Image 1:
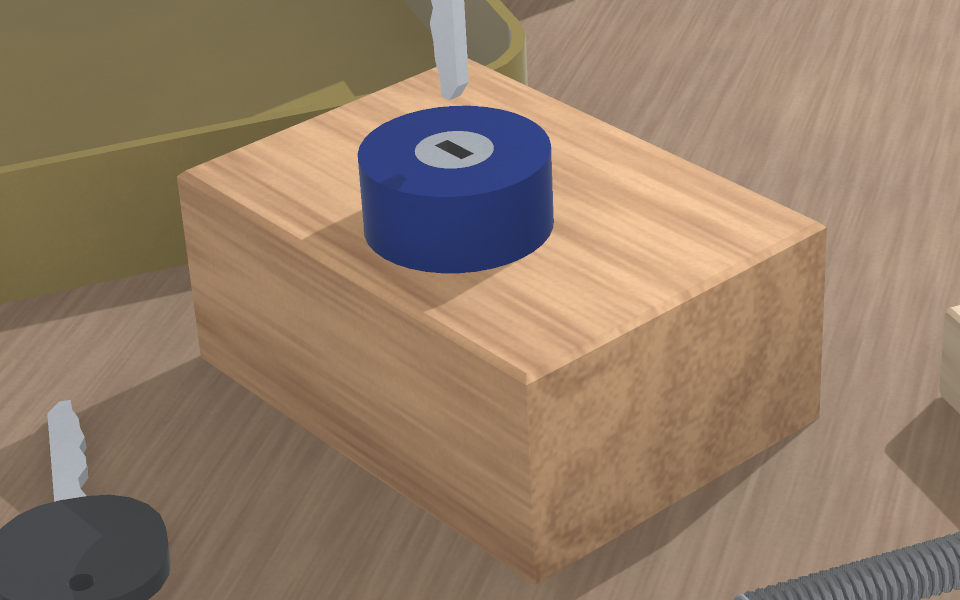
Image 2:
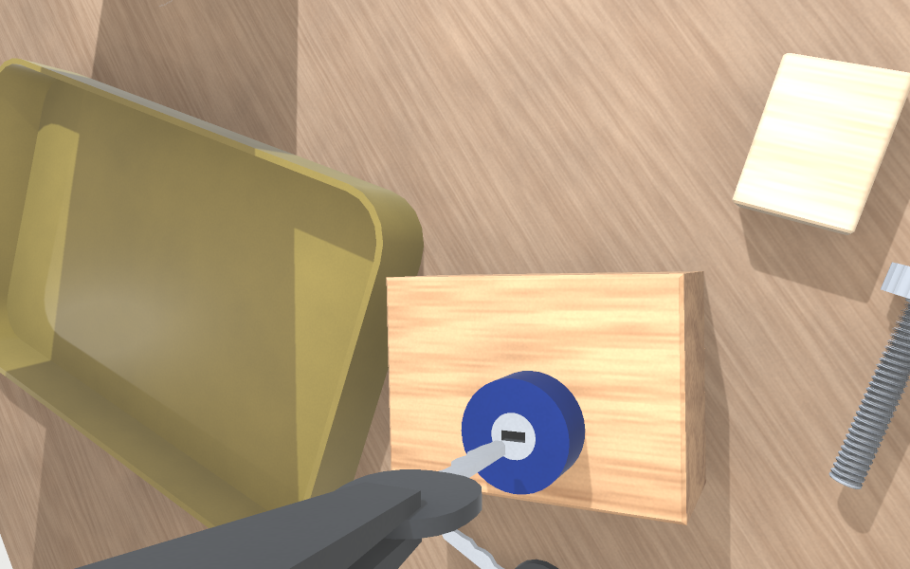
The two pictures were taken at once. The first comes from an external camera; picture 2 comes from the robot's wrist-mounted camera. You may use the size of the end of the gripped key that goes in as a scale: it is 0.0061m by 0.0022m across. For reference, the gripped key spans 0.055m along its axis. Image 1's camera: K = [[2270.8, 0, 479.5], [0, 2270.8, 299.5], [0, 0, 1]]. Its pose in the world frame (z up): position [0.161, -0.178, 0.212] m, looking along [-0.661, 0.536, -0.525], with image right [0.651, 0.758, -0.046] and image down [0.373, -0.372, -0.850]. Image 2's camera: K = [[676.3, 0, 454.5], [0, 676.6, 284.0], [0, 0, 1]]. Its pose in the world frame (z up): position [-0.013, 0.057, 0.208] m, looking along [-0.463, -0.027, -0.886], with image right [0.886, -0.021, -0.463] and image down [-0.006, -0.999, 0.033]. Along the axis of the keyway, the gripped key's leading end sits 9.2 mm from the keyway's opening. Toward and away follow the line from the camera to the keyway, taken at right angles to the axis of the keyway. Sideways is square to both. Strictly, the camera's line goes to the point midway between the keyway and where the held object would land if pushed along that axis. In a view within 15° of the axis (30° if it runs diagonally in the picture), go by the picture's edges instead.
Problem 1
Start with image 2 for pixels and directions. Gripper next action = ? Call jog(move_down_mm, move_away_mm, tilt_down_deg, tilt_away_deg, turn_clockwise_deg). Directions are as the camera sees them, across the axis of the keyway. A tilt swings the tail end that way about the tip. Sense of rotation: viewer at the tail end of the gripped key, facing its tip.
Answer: jog(-0.1, 0.0, 0, 0, 0)
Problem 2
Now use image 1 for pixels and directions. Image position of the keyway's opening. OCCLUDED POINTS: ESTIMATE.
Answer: (454,149)
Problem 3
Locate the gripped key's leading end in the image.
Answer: (451,96)
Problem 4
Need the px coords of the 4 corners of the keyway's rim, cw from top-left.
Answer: (434,145), (447,139), (474,153), (461,159)
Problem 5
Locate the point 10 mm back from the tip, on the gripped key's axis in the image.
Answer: (447,35)
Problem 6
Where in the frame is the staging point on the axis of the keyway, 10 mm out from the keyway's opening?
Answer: (450,90)
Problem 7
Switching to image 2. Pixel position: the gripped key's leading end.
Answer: (498,445)
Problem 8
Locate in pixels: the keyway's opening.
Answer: (513,436)
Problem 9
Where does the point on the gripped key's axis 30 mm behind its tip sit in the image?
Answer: (438,481)
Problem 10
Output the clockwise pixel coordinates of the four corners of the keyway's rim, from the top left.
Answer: (501,430), (524,432), (525,442), (501,440)
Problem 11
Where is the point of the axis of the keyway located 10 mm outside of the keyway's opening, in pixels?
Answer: (497,446)
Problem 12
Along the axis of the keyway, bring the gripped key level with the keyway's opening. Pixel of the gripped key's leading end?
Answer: (513,436)
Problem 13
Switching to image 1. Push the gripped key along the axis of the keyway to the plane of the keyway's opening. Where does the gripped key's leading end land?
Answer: (454,149)
